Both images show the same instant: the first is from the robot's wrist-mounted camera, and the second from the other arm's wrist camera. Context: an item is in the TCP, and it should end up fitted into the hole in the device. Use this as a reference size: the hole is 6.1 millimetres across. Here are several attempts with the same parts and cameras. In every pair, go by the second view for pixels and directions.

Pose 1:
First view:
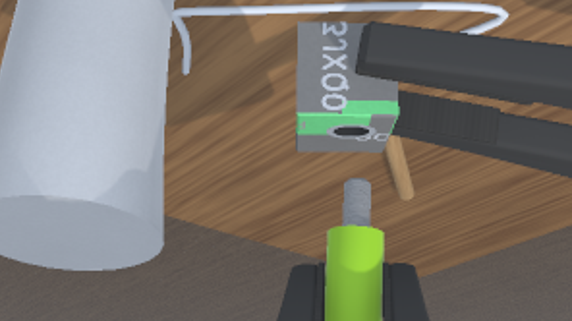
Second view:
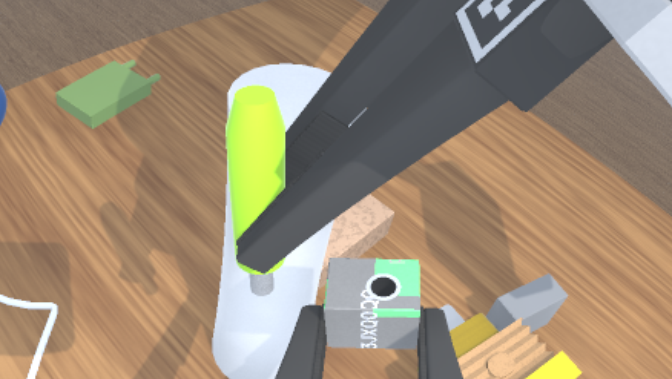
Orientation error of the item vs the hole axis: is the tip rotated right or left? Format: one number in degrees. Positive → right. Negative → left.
-6
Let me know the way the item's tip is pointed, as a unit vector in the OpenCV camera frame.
[-0.10, 0.71, 0.70]

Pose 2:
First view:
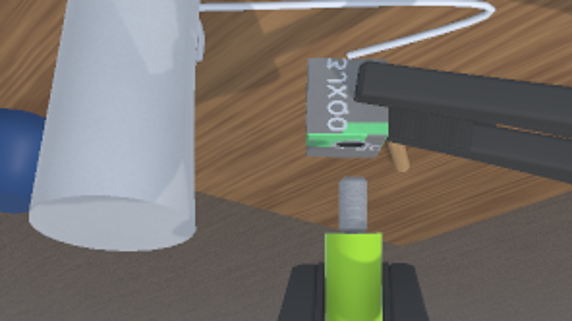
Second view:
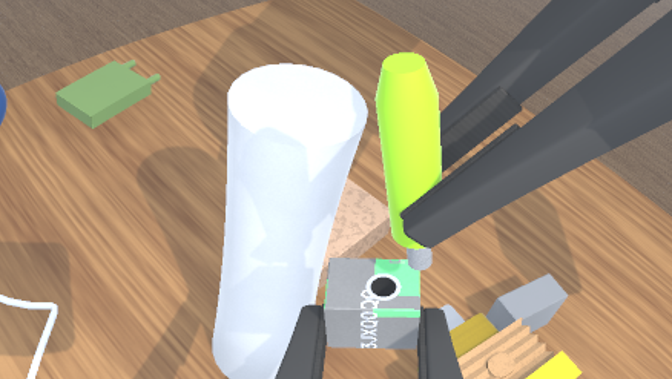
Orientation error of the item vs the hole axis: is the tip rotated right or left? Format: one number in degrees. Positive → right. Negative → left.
6
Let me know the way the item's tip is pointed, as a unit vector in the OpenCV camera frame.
[0.10, 0.67, 0.74]

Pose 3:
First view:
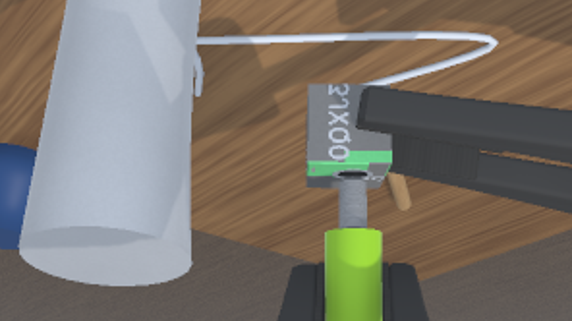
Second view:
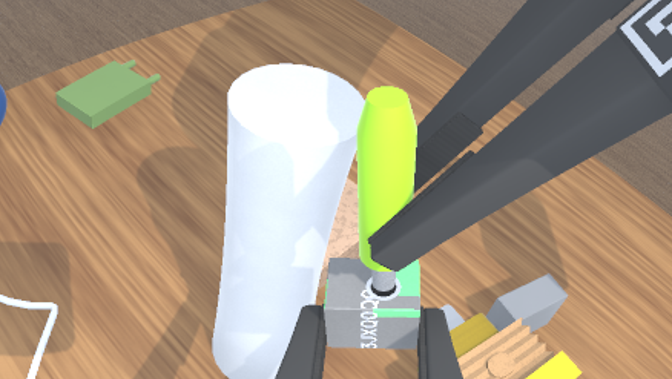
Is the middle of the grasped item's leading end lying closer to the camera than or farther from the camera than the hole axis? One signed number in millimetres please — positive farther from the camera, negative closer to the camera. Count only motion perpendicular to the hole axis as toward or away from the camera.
0.0
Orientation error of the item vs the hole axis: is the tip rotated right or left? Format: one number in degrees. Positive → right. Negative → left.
0
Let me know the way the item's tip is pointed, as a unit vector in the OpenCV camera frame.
[0.00, 0.67, 0.74]
